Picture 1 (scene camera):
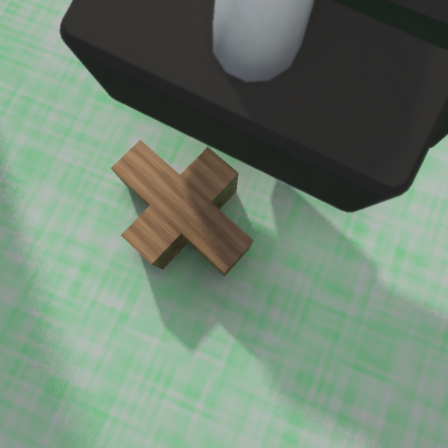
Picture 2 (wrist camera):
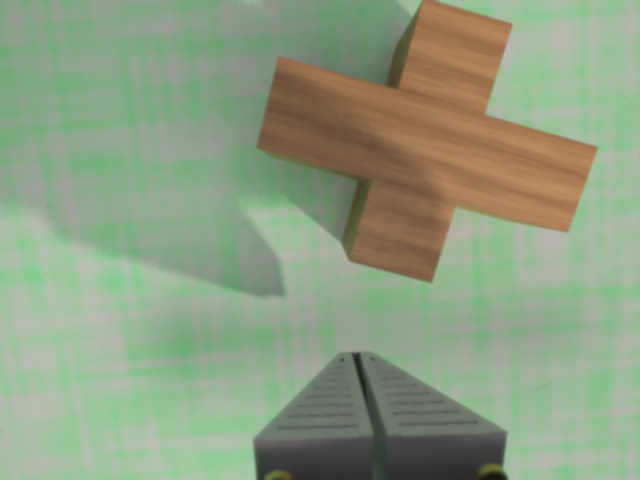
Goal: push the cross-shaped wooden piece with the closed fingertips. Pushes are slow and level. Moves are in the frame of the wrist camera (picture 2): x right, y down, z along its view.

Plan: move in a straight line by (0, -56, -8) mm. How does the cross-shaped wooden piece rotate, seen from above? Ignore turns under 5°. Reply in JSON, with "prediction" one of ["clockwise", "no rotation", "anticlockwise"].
{"prediction": "clockwise"}

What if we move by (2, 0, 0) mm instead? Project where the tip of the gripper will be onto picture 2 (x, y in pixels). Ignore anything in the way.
(363, 369)

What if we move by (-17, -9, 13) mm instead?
(298, 327)

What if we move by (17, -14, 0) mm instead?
(413, 319)

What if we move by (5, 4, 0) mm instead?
(371, 384)

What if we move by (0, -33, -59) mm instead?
(392, 270)
